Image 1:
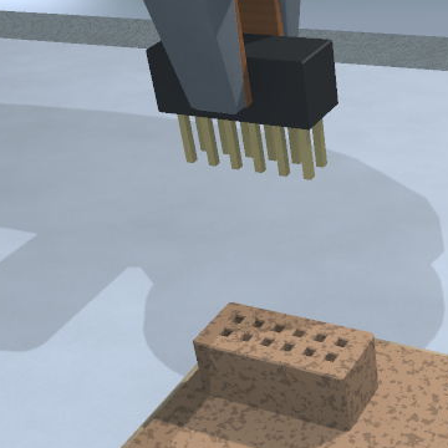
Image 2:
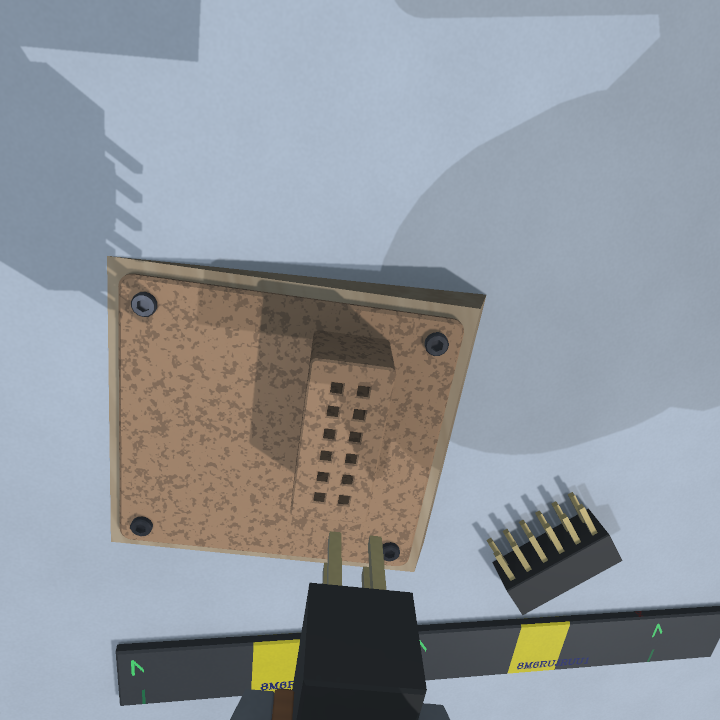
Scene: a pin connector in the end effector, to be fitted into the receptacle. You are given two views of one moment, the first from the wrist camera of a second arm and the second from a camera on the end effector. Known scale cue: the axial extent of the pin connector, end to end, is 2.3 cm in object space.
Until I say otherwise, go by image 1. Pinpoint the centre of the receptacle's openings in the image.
(282, 336)
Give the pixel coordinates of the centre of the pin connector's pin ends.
(255, 163)
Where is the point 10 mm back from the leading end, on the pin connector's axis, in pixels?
(248, 113)
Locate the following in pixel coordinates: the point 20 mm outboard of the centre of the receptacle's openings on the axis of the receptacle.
(270, 258)
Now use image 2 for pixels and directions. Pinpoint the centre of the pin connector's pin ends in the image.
(340, 612)
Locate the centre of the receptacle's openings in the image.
(340, 447)
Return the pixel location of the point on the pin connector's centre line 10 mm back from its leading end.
(340, 679)
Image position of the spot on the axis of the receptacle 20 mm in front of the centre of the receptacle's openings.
(340, 512)
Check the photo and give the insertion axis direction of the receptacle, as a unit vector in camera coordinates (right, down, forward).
[-0.03, -0.41, 0.91]
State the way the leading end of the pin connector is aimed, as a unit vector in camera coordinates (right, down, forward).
[-0.03, -0.40, 0.91]
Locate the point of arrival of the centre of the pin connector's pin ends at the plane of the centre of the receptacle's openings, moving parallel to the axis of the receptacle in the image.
(340, 447)
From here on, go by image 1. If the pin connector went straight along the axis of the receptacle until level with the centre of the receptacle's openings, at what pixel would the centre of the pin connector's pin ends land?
(282, 336)
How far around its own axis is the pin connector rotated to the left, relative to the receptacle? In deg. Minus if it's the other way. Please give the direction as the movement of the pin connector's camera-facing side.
0
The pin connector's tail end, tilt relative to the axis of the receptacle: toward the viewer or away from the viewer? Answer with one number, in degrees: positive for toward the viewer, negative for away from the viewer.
0
